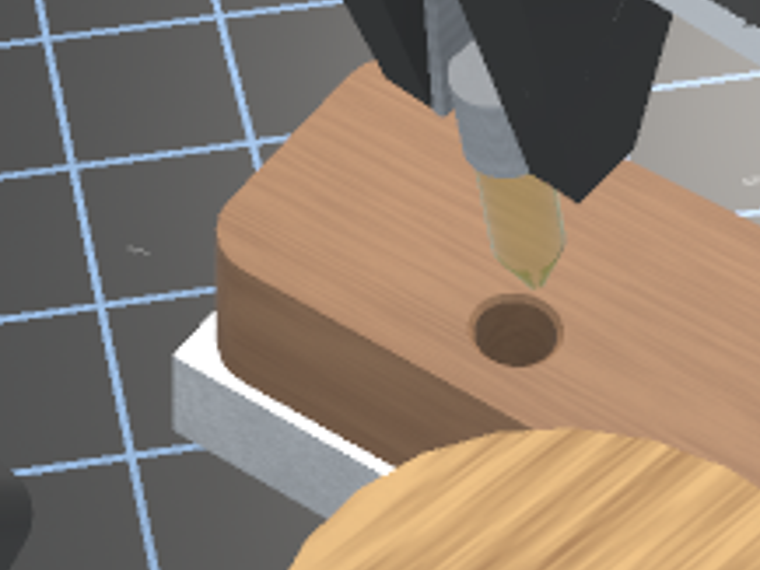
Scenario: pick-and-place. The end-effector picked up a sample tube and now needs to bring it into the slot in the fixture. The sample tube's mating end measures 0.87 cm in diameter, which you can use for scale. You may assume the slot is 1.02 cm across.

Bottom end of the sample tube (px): (536, 282)
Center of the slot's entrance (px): (515, 330)
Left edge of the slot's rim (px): (474, 325)
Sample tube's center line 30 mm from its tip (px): (504, 118)
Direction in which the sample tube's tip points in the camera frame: [0.16, 0.70, 0.70]
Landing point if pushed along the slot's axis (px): (526, 383)
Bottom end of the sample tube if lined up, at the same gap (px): (525, 228)
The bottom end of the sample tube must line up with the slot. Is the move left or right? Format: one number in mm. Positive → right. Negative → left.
-1.9
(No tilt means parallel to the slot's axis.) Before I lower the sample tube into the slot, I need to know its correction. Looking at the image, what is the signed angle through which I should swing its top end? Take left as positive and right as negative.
-10°
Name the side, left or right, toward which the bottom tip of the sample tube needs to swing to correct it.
left
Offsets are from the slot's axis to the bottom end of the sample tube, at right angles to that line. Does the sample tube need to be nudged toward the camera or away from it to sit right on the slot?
Away from it
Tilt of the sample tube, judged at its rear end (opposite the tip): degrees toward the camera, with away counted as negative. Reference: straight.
5°
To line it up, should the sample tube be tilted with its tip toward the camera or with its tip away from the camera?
Tilt it 5° with its tip toward the camera.
